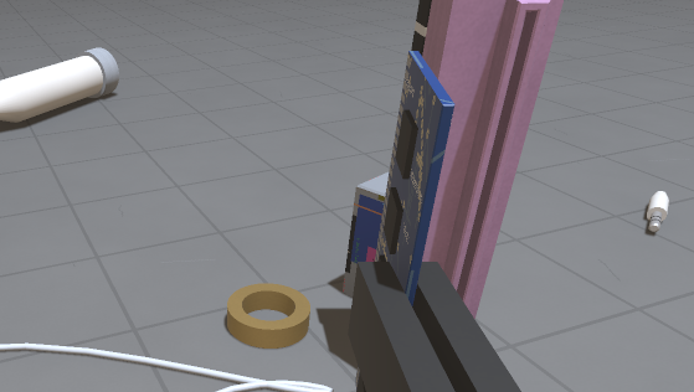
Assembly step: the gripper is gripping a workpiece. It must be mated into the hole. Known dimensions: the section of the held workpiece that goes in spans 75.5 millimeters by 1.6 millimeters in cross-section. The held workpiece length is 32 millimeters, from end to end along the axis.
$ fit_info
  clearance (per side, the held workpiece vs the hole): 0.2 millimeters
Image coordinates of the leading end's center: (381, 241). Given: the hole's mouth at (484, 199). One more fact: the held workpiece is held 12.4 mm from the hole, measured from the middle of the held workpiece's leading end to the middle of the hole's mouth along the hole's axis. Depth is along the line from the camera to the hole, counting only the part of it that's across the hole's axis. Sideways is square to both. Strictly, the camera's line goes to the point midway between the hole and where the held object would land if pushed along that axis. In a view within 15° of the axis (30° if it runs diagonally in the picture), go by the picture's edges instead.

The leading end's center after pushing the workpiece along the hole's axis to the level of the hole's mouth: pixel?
(369, 215)

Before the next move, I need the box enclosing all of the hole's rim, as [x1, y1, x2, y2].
[446, 18, 536, 334]

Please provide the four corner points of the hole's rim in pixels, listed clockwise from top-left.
(525, 19), (536, 18), (454, 334), (446, 334)

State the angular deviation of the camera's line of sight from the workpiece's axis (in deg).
29°

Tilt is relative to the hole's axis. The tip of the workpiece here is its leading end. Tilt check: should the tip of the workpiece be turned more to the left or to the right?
left

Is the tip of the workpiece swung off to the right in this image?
Yes.

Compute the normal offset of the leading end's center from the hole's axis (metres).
0.0247 m

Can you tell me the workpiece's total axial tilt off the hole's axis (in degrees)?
7°
